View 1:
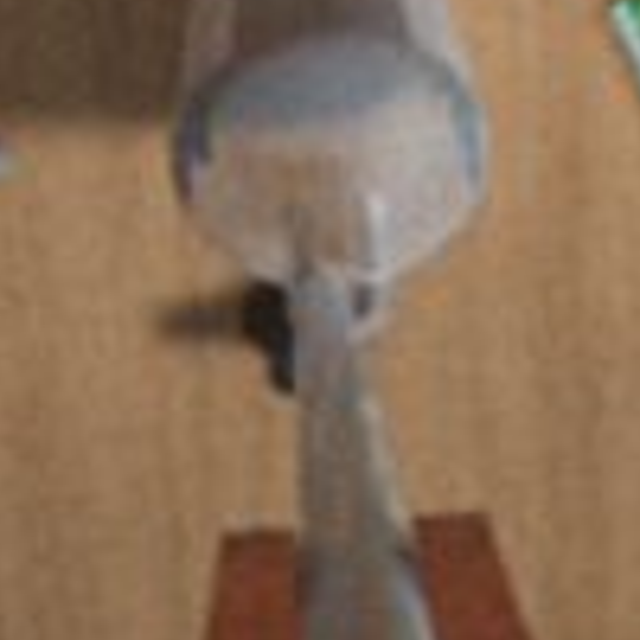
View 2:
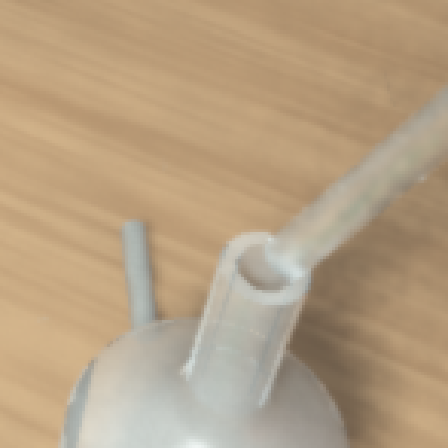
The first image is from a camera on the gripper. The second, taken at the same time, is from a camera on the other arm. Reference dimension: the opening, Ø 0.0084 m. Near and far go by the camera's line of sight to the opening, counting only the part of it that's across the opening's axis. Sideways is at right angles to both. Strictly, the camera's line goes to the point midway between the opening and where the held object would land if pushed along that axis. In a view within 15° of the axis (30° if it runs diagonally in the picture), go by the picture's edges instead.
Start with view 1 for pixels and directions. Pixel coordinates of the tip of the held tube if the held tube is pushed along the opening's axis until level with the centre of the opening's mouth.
x=321, y=293
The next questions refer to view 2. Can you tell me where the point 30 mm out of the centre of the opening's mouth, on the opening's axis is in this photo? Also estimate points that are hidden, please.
x=309, y=136
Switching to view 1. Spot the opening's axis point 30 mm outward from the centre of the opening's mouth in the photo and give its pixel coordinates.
x=351, y=416
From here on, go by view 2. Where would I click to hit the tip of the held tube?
x=286, y=257
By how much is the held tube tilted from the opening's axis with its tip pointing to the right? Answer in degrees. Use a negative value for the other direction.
-18.3
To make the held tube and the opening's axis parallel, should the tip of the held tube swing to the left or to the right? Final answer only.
Right
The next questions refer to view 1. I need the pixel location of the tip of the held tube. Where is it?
x=321, y=297
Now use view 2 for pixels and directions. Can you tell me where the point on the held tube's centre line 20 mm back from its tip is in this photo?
x=359, y=195
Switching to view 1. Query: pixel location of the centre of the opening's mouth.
x=341, y=304
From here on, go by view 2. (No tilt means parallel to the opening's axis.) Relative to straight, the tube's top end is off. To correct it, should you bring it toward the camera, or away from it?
away
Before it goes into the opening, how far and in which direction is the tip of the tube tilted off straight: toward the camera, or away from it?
2.4° away from the camera
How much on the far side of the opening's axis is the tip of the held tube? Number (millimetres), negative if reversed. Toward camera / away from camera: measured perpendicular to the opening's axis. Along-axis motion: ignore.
2.2
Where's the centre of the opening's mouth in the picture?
x=265, y=267
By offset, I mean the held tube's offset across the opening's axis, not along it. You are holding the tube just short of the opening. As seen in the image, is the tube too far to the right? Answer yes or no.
Yes
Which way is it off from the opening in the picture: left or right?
Right
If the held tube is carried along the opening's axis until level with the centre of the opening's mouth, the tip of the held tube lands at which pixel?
x=285, y=262
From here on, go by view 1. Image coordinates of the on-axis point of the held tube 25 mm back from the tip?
x=325, y=331
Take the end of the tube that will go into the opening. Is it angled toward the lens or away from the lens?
Away from the lens
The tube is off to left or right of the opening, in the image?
Left
